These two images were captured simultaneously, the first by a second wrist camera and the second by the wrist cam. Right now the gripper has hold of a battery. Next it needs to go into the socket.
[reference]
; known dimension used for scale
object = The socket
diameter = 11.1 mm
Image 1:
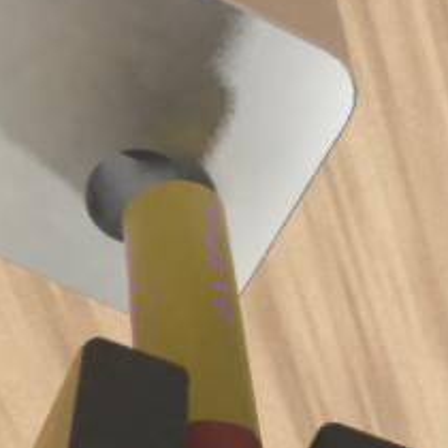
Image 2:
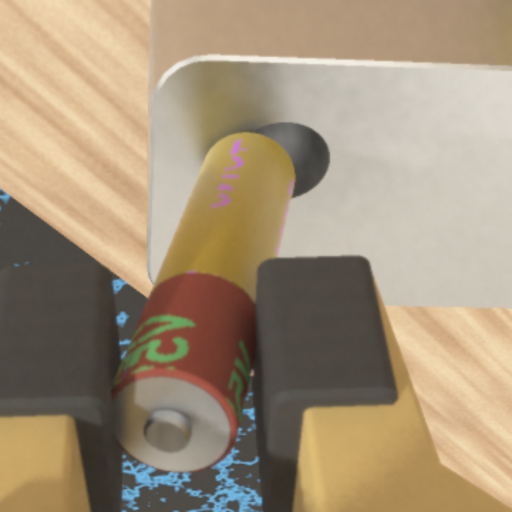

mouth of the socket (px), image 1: (138, 197)
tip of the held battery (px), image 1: (173, 215)
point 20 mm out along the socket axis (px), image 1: (128, 301)
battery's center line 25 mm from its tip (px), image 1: (197, 413)
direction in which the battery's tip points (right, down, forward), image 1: [-0.11, -0.64, 0.76]
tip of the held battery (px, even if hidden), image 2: (248, 174)
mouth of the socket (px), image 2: (281, 162)
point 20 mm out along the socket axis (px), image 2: (298, 287)
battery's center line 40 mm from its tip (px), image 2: (179, 393)
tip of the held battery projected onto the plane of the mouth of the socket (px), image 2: (247, 165)
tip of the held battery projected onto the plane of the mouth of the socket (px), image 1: (174, 208)
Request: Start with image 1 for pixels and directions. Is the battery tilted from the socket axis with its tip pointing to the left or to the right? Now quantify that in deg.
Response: left, 7.4 degrees
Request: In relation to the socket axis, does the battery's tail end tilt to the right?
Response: yes
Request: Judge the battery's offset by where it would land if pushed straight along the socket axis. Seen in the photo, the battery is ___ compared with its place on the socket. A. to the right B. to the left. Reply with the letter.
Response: A
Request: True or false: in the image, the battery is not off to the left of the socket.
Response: True
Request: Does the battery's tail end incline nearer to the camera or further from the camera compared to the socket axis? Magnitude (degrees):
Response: further, 15.7 degrees
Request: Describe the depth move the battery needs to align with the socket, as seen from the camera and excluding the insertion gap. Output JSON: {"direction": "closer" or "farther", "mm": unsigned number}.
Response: {"direction": "closer", "mm": 0.9}
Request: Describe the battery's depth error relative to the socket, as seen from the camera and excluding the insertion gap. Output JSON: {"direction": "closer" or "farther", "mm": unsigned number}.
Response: {"direction": "farther", "mm": 0.9}
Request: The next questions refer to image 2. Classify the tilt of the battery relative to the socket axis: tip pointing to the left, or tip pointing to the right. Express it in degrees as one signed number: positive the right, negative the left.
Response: 10.2
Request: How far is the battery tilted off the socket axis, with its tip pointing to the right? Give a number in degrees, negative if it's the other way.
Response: 10.2
